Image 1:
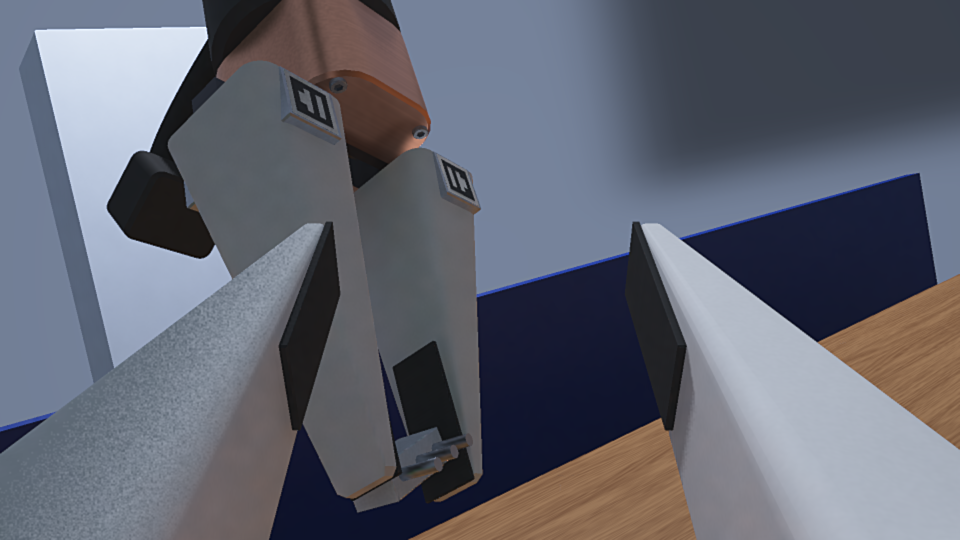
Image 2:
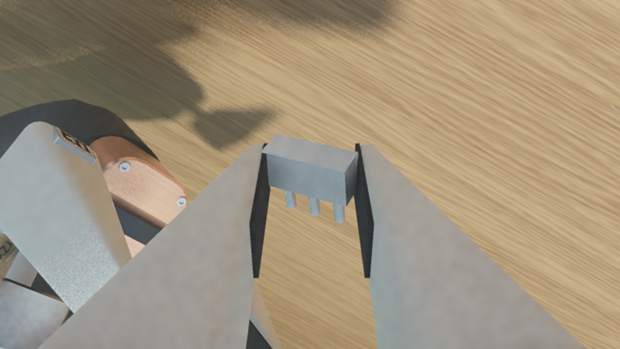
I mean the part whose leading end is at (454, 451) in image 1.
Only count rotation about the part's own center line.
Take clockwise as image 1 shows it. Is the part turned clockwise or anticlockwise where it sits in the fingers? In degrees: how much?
Anticlockwise, 26°
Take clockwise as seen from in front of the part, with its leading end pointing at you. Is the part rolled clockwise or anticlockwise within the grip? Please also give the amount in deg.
Anticlockwise, 26°
